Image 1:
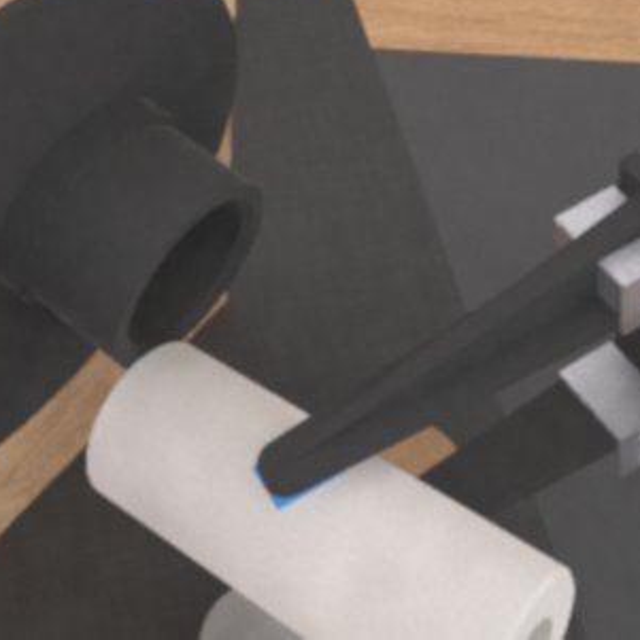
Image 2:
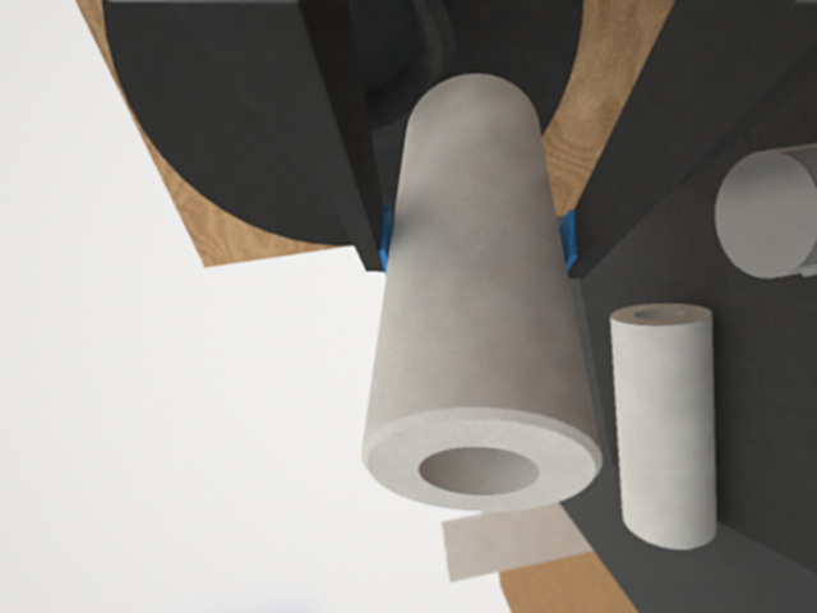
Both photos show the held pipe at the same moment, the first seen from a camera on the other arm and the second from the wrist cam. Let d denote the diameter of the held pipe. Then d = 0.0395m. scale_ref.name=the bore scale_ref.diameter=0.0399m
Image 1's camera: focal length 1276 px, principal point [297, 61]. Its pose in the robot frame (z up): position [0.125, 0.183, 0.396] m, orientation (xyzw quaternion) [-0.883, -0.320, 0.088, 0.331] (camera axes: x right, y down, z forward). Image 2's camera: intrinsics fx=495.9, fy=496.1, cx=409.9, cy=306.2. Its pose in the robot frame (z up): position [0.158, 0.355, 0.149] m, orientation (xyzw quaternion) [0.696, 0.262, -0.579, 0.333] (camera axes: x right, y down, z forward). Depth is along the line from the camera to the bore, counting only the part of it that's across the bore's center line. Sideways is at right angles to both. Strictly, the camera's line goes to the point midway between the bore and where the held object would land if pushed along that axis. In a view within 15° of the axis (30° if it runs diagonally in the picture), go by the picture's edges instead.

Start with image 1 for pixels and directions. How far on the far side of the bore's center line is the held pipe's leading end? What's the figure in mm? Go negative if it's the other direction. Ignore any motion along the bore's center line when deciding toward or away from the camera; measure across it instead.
20.8
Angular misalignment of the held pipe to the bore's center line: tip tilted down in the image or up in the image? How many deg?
Down, 6°
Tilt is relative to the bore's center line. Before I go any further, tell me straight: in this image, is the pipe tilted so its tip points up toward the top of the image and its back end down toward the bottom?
No
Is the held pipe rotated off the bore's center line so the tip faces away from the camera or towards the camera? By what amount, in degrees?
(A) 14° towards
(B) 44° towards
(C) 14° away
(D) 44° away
C
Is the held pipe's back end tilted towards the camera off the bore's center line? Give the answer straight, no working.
Yes
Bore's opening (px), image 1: [192, 277]
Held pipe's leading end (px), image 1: [148, 418]
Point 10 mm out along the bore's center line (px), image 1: [225, 302]
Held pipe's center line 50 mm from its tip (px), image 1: [313, 526]
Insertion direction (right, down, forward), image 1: [-0.78, -0.51, 0.37]
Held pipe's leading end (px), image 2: [471, 140]
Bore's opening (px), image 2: [361, 66]
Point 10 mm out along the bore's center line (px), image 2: [367, 84]
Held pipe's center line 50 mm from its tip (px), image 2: [474, 254]
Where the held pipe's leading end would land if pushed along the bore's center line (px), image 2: [466, 130]
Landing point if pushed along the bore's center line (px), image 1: [130, 404]
